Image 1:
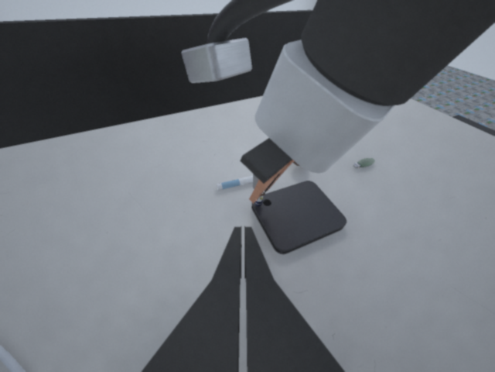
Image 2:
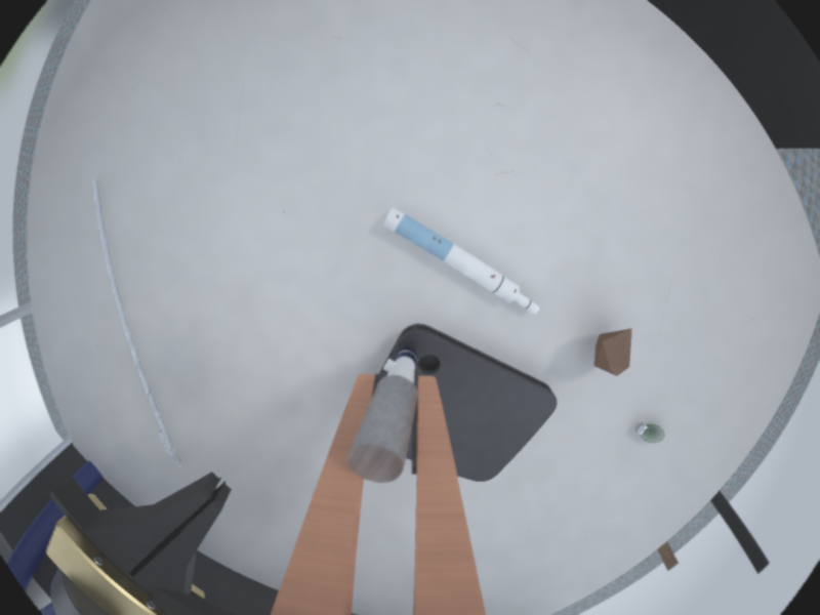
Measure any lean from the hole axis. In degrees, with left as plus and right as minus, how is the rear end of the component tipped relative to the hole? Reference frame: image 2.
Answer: +4°
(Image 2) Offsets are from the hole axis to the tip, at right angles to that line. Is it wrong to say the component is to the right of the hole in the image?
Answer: Yes
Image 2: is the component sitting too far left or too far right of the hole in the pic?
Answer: too far left
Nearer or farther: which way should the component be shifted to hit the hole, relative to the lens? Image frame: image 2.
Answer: Farther
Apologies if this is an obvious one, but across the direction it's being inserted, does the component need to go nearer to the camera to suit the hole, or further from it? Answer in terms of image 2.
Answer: further
